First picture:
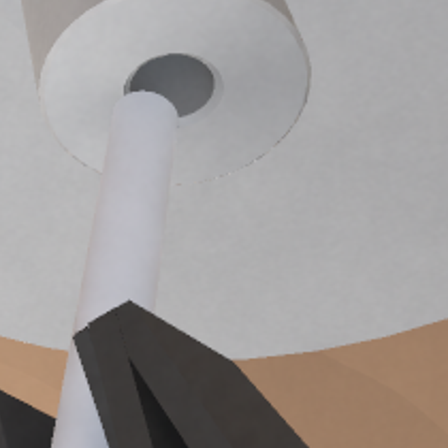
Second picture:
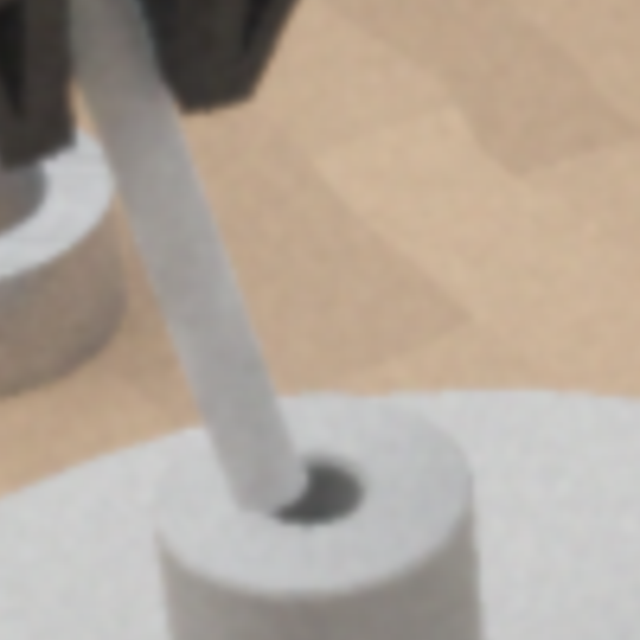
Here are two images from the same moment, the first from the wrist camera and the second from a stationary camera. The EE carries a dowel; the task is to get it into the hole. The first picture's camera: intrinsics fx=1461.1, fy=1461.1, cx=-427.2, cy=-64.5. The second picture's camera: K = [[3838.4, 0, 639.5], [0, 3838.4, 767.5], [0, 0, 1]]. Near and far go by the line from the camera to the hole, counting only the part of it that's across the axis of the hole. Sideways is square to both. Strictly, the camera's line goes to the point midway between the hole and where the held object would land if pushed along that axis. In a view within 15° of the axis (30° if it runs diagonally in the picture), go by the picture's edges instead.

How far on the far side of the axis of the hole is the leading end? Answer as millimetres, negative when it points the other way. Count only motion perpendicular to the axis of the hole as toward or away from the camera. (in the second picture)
-0.9
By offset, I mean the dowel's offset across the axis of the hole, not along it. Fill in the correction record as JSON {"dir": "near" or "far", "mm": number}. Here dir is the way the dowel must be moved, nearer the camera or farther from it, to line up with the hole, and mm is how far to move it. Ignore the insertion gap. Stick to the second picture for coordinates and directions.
{"dir": "far", "mm": 0.9}
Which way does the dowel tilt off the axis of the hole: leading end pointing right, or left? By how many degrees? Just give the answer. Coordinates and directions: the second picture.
12° right
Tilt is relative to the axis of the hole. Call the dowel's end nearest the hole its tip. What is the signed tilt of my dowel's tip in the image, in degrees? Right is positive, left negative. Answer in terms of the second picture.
12°
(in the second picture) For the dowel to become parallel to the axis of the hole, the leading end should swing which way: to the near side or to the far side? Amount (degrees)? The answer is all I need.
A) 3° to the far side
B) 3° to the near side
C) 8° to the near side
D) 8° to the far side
D
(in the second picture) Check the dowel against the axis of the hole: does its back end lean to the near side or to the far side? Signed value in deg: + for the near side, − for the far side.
-8
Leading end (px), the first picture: [145, 114]
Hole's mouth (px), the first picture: [173, 91]
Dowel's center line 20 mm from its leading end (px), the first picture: [120, 281]
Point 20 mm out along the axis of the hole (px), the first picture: [228, 271]
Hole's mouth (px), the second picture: [312, 488]
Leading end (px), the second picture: [270, 492]
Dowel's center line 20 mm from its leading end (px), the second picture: [170, 218]
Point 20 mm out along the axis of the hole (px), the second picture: [285, 226]
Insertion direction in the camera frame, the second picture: [0.02, 0.73, 0.68]
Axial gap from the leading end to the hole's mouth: 0.7 mm
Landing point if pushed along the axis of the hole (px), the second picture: [271, 501]
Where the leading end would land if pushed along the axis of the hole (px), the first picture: [144, 109]
